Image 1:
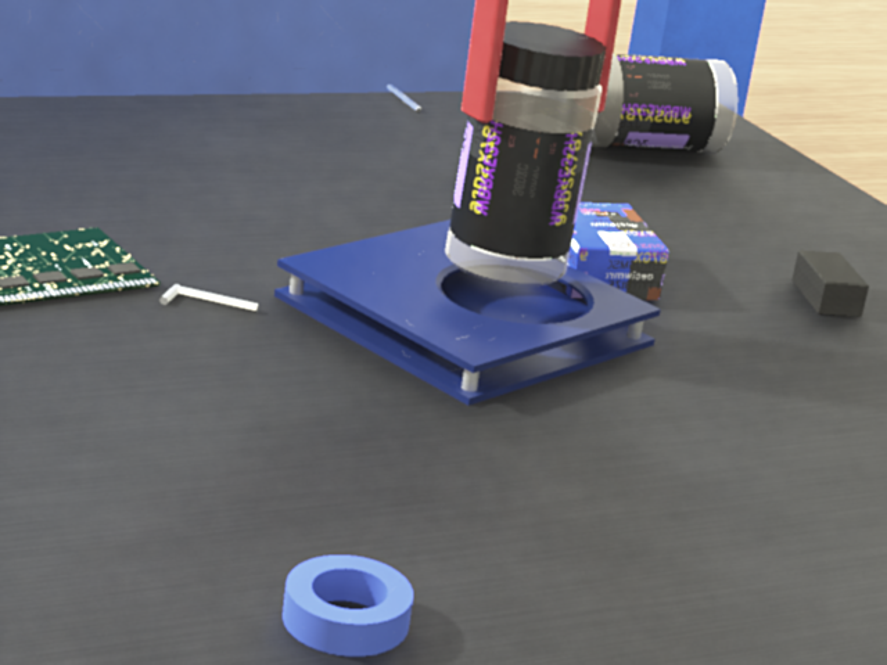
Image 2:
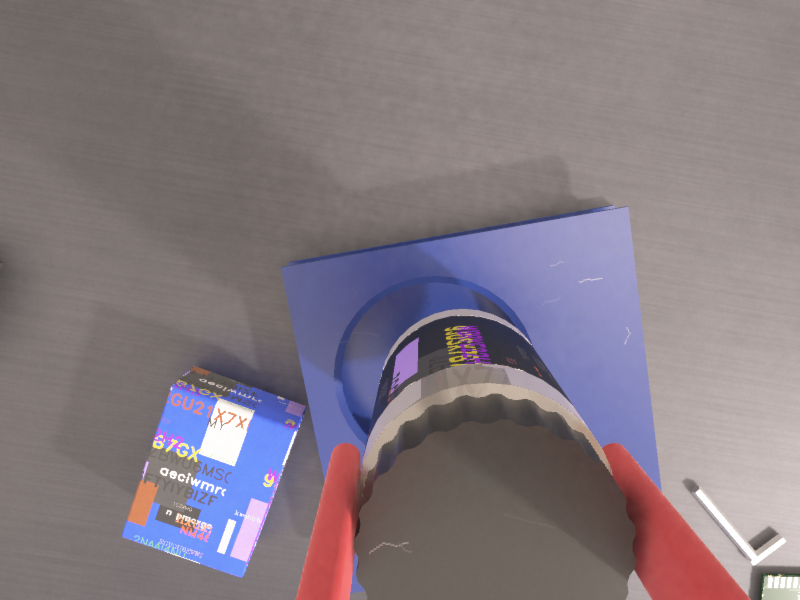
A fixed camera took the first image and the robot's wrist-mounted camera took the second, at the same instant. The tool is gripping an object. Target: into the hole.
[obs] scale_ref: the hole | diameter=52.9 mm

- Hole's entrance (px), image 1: x=515, y=290
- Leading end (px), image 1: x=505, y=264
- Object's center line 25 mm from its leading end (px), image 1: x=517, y=198
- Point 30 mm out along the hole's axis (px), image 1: x=527, y=211
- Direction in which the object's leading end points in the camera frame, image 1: [-0.16, 0.91, 0.39]
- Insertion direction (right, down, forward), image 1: [-0.13, 0.91, 0.40]
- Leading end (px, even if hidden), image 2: x=461, y=387
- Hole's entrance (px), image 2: x=435, y=376
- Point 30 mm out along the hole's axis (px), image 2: x=441, y=412
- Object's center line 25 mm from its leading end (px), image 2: x=467, y=419
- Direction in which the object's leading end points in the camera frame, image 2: [0.03, -0.17, 0.99]
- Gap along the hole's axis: 11 mm
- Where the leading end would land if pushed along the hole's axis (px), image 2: x=458, y=376
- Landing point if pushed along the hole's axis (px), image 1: x=500, y=292
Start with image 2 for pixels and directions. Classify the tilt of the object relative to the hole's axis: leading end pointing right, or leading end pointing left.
Right
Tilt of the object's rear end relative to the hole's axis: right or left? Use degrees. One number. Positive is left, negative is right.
2
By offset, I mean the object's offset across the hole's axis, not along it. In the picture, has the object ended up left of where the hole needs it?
No
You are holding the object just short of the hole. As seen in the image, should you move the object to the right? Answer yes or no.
No
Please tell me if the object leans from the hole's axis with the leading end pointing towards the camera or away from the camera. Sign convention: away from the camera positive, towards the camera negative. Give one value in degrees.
1
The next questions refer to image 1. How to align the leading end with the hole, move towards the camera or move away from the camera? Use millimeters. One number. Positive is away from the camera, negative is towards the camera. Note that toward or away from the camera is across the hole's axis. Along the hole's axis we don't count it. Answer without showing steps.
4
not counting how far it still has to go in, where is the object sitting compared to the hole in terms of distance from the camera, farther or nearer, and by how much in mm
nearer, 4 mm
